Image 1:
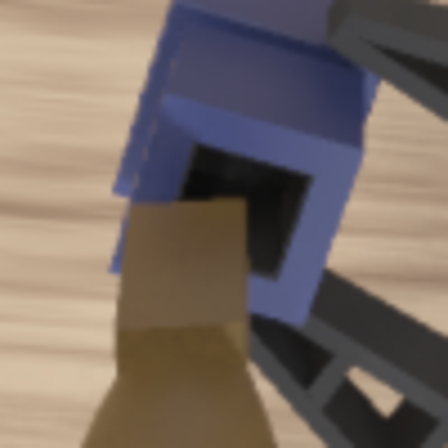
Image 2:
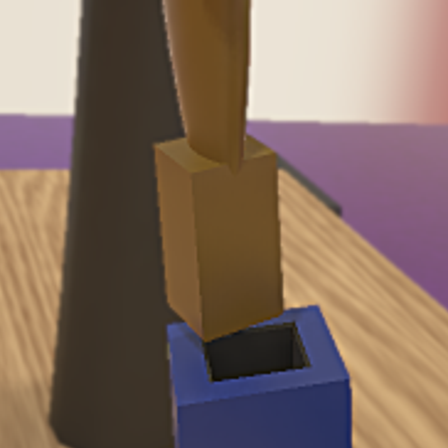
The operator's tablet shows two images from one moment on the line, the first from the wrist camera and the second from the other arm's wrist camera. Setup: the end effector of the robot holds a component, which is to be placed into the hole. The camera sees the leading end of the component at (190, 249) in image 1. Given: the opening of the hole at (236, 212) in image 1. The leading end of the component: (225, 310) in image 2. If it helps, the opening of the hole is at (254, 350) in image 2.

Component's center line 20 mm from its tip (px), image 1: (180, 402)
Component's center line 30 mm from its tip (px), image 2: (206, 23)
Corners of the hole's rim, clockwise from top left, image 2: (204, 335), (291, 323), (307, 365), (212, 380)
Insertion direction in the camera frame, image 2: [0.00, 0.97, 0.22]
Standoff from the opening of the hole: 3.3 mm
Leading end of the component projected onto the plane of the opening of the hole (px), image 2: (227, 341)
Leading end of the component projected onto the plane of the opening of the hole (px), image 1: (194, 229)
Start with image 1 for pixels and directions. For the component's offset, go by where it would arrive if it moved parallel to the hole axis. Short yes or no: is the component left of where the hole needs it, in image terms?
Yes
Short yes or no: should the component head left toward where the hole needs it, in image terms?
No
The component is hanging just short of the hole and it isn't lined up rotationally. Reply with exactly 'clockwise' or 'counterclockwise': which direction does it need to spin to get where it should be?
clockwise
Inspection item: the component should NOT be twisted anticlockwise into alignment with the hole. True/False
True
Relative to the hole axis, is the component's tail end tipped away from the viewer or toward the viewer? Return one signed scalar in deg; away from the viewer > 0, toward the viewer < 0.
+1.7
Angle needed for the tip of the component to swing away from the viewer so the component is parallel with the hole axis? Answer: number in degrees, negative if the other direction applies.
+1.7
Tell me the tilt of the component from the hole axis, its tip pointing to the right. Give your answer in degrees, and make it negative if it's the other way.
-3.6
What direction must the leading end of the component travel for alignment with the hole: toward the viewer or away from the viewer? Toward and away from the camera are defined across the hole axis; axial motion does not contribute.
Toward
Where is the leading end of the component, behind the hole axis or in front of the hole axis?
Behind
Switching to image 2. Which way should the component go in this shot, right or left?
It should go right.
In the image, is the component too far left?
Yes
